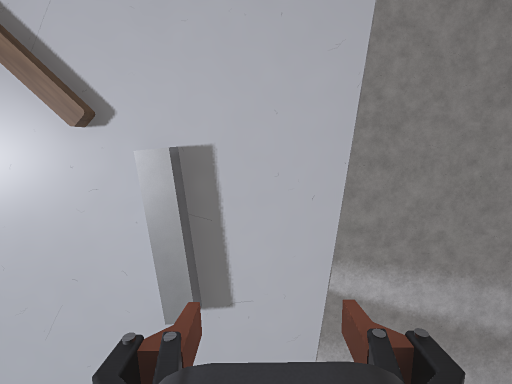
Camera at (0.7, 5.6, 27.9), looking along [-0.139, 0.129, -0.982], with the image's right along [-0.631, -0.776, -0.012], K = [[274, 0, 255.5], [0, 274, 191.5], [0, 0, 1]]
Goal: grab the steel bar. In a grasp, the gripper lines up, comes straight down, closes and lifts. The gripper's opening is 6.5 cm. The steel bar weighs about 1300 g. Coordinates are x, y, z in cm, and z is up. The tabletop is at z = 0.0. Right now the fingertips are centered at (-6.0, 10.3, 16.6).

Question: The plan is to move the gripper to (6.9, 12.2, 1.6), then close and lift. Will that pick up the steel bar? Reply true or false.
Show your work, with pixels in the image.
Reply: Open fingertips: (129, 133) and (198, 131)
Their height above the table: 1.6 cm
Way in: clear.
Between the pads: nothing. They close 0.6 cm to the side of it.
Answer: false
